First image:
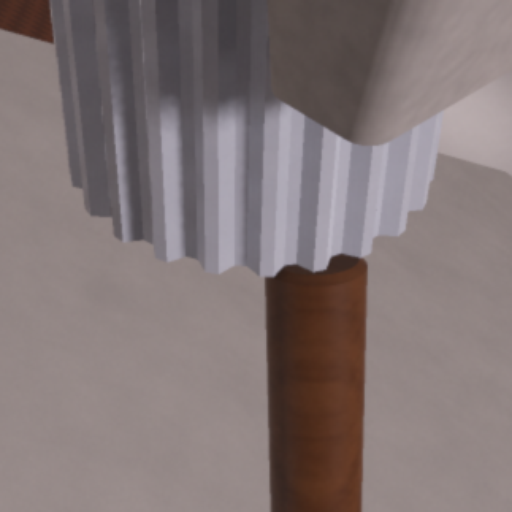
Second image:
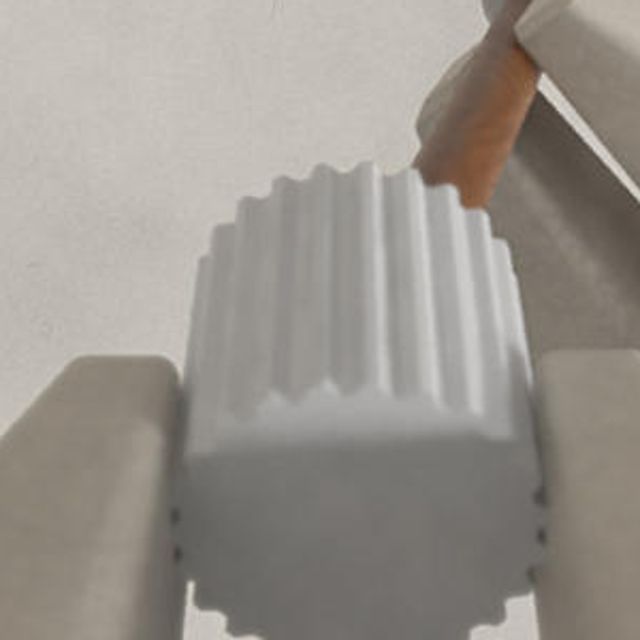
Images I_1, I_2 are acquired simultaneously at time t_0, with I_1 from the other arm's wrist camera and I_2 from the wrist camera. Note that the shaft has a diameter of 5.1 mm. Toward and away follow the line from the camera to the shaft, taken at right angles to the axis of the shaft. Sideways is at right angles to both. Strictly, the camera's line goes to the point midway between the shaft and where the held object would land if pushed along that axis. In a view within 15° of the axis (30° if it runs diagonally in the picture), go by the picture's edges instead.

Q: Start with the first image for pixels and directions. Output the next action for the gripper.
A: Swing the held dial's back end 3° left and 17° away from the camera, pivoting on its leading end. Shift the held dial 0.30 cm right and 0.07 cm towards the camera. Then push it straight on.
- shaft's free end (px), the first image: (316,257)
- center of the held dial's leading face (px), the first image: (252,157)
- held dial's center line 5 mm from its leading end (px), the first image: (254,61)
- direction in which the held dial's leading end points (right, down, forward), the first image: [-0.06, 0.65, 0.76]
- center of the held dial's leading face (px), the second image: (354,297)
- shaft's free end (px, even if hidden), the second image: (421,237)
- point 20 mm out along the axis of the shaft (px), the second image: (329,422)
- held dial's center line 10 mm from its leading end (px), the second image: (356,423)
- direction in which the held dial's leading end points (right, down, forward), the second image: [0.01, -0.49, 0.87]
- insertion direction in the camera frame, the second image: [0.26, -0.32, 0.91]
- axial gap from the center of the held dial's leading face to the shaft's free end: 0.48 cm
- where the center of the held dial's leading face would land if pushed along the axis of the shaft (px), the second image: (375,259)
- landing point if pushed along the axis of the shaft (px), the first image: (255,253)
